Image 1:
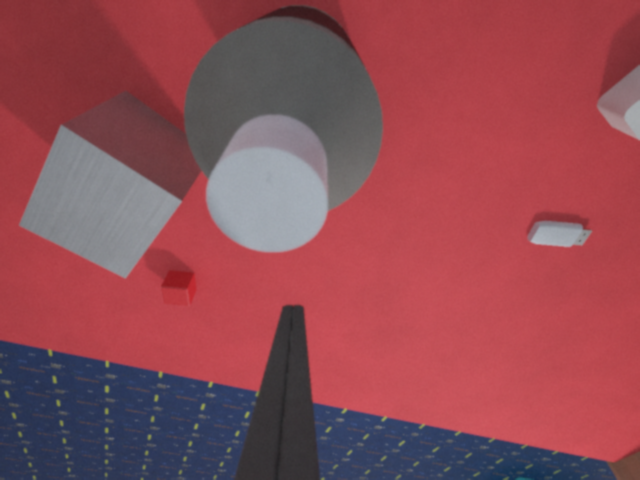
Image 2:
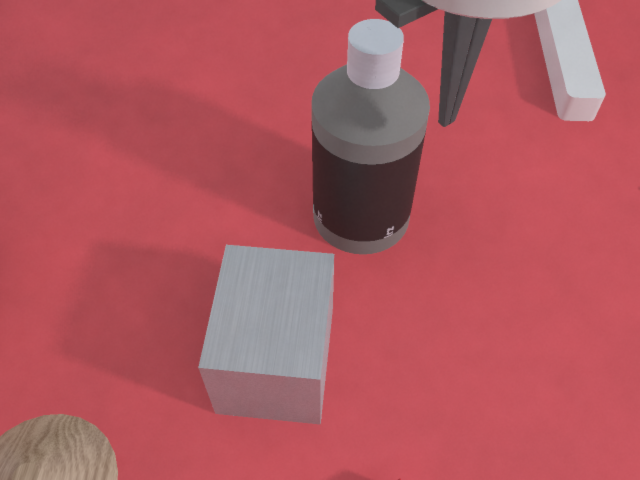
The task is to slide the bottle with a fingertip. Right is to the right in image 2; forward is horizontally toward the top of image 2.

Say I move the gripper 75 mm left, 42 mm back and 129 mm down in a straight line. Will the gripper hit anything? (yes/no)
yes
